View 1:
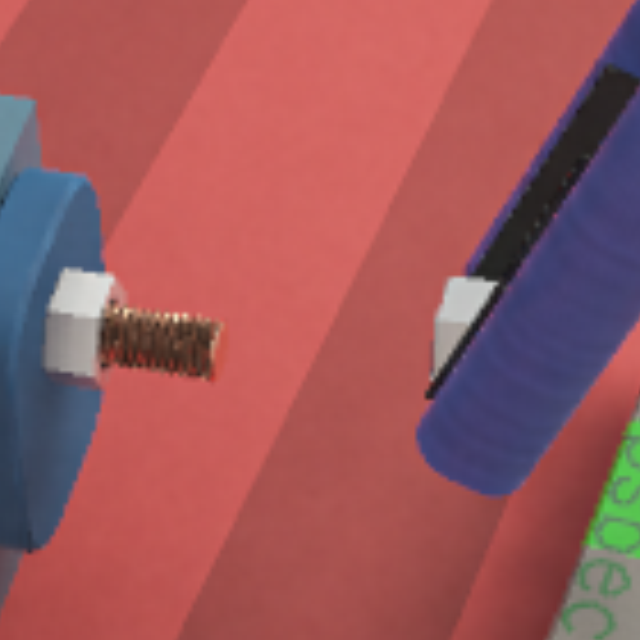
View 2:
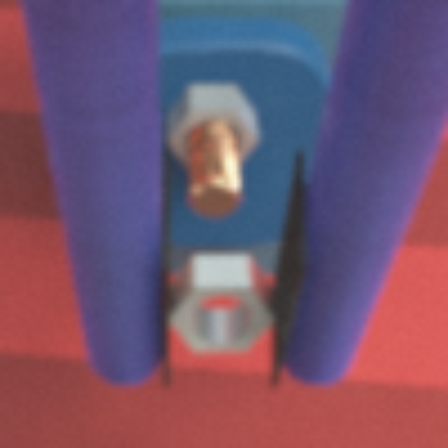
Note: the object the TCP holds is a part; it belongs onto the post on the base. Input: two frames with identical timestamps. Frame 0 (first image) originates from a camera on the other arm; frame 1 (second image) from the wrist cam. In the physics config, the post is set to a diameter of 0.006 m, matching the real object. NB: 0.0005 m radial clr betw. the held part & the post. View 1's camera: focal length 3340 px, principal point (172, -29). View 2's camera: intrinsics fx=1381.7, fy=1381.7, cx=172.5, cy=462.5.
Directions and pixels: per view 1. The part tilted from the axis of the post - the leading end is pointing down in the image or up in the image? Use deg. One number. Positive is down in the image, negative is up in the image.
+1.2

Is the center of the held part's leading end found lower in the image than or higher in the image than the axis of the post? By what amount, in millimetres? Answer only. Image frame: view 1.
4.5 mm higher

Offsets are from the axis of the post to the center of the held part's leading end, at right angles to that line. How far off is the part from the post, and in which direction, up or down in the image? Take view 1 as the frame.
4.5 mm up

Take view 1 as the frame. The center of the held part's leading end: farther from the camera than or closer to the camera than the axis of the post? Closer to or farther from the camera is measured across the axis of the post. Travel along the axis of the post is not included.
closer

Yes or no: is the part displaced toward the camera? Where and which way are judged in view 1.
Yes

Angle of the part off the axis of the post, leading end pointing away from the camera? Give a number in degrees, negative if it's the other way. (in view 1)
+2.0
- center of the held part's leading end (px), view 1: (442, 335)
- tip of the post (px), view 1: (221, 351)
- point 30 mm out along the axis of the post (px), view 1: (546, 403)
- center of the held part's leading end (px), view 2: (220, 286)
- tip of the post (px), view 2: (215, 200)
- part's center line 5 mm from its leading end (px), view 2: (221, 319)
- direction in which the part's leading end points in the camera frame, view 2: [0.00, -0.78, 0.63]
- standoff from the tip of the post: 20.6 mm
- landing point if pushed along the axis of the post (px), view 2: (215, 156)
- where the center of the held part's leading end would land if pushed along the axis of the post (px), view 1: (218, 300)
